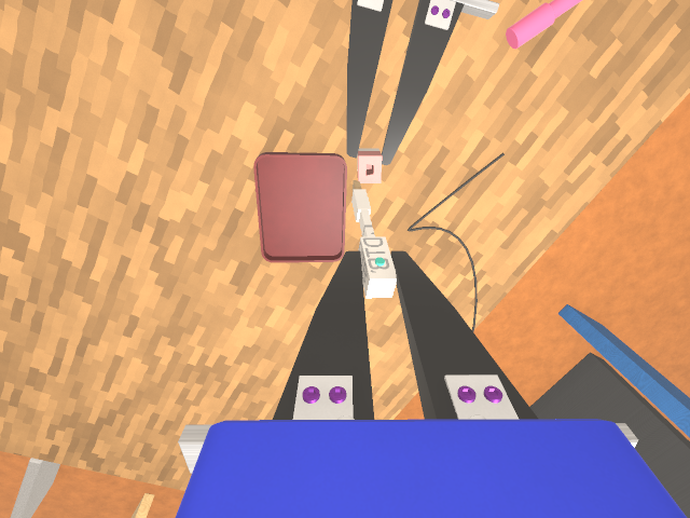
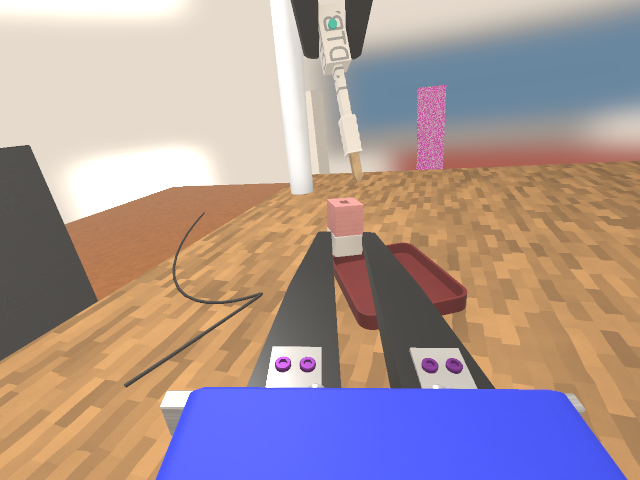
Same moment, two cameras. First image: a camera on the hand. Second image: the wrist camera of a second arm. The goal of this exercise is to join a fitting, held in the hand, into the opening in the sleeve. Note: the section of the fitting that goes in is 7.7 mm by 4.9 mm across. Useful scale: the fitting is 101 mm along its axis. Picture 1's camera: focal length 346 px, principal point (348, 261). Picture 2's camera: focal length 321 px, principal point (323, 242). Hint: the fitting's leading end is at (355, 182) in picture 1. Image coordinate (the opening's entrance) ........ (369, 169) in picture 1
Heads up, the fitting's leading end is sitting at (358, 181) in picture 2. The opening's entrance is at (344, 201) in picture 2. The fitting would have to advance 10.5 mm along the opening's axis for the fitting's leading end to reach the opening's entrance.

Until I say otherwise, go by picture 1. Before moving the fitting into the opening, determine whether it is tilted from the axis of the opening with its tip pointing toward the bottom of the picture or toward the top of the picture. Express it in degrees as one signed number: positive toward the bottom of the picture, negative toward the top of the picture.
-18

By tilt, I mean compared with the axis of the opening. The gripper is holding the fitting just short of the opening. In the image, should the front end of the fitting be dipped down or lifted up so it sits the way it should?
down

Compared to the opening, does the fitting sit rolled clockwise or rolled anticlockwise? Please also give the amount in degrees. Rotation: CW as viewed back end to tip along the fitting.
clockwise, 4°

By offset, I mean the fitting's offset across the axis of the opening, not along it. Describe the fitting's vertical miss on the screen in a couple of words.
Too far down

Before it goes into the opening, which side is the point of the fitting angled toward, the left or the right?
It's angled toward the left.

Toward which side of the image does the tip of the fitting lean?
Left

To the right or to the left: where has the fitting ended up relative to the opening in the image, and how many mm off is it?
To the left, 11.1 mm

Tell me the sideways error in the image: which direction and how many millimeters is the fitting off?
Left, 11.1 mm
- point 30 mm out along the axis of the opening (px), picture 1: (372, 180)
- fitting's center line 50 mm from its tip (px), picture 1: (366, 226)
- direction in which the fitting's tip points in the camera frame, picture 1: [-0.12, -0.71, 0.69]
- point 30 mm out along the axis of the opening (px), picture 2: (344, 150)
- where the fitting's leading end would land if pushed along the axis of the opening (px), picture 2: (358, 198)
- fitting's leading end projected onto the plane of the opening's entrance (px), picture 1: (355, 178)

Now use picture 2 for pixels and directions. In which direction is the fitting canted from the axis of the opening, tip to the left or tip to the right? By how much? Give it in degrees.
right, 12°

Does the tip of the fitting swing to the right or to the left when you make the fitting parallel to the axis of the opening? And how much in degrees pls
left, 12°
